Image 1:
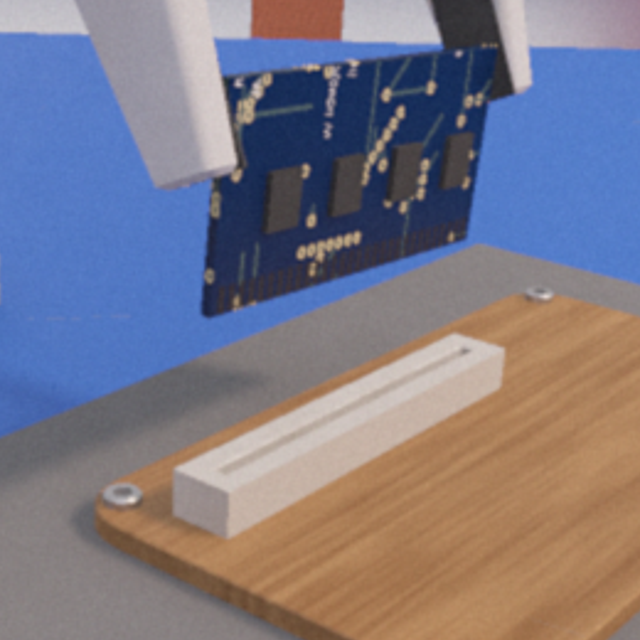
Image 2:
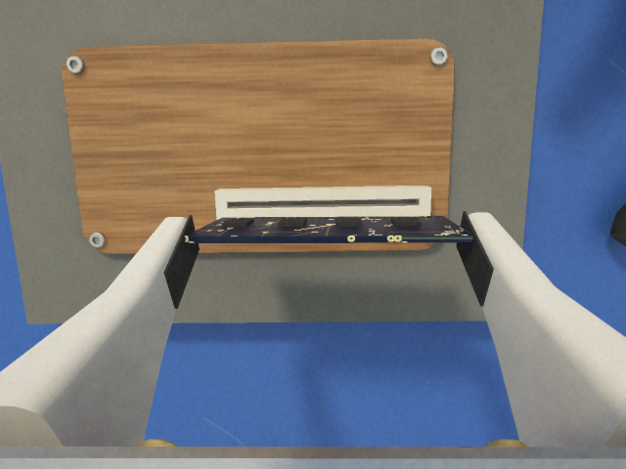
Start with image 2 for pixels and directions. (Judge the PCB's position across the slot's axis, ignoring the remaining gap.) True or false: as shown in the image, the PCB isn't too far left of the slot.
True
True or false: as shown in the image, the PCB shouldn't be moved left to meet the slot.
False
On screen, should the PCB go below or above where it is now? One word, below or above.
above
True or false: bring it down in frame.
False
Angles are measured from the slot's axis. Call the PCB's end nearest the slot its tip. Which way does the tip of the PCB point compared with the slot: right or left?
Right
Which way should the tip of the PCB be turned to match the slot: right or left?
Left
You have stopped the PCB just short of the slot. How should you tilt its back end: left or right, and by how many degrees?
Right, 3°
